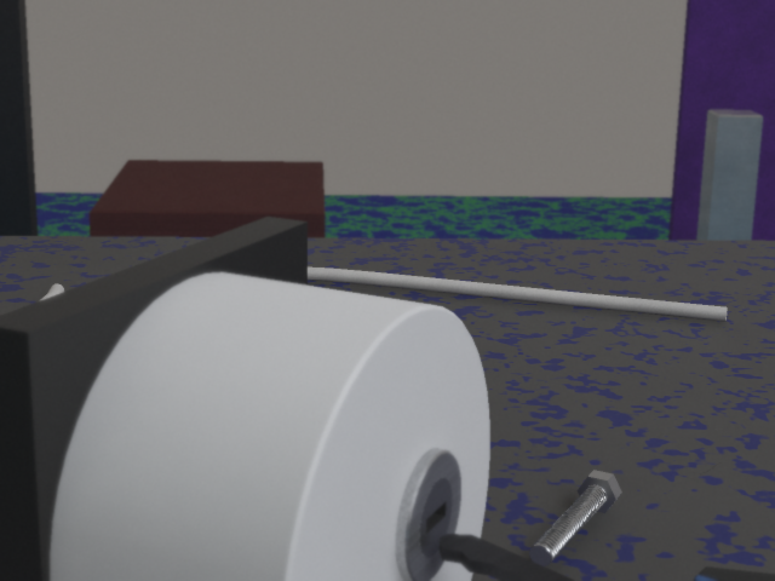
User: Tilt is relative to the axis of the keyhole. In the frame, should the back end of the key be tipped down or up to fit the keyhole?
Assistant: up
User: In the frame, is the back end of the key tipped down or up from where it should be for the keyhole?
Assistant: down
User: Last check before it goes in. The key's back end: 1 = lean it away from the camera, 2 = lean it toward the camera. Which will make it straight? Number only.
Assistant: 1
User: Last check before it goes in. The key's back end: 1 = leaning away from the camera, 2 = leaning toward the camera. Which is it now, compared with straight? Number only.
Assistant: 2
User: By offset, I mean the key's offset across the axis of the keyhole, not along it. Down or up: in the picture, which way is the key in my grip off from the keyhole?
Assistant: down
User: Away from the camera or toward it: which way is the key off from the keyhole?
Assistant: away
